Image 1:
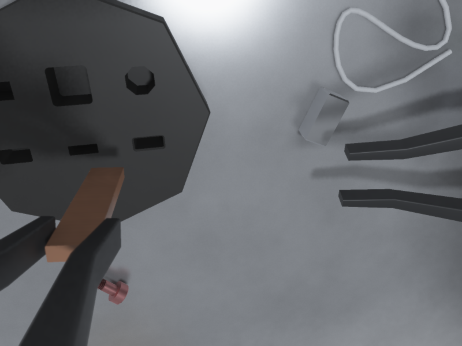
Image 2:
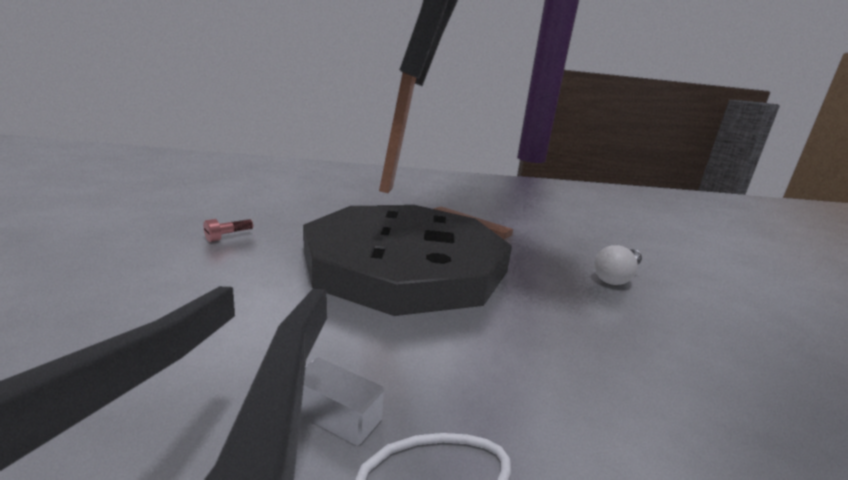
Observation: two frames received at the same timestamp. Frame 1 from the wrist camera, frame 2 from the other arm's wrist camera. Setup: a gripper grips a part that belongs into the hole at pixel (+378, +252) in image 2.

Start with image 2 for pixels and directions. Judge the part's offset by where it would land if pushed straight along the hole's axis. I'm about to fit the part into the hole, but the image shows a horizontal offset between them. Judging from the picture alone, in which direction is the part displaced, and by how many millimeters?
Right, 2.6 mm.
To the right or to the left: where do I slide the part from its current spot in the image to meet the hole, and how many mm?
To the left, 2.6 mm
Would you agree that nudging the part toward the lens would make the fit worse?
No
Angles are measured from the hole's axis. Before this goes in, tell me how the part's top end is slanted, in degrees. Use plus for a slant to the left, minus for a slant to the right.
-8°
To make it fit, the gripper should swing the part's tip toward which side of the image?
Right
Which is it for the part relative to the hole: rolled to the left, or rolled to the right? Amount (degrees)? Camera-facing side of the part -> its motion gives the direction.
Left, 4°
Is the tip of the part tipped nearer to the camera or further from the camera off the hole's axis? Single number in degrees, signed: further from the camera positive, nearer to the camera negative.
-1
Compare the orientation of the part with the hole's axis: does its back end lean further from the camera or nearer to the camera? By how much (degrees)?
Further, 1°
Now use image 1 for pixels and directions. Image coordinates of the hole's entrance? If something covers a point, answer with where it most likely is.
[148, 143]
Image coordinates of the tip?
[107, 173]
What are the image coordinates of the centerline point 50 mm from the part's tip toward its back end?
[87, 217]
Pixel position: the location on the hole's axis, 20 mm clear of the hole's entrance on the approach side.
[148, 158]
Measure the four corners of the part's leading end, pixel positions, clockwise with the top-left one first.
[91, 167], [123, 167], [124, 178], [92, 179]
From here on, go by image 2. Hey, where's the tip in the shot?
[386, 189]
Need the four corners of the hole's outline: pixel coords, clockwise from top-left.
[374, 246], [385, 247], [381, 258], [370, 257]
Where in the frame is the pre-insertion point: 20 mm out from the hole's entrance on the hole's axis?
[379, 220]
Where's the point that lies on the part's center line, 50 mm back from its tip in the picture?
[403, 105]
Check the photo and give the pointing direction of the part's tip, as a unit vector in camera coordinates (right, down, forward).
[-0.23, 0.91, 0.34]
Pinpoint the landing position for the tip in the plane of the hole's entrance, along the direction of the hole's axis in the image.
[383, 240]
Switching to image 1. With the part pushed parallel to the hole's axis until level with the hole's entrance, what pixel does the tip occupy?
[113, 146]
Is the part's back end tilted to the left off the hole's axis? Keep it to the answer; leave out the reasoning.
Yes
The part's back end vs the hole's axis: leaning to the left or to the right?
Left
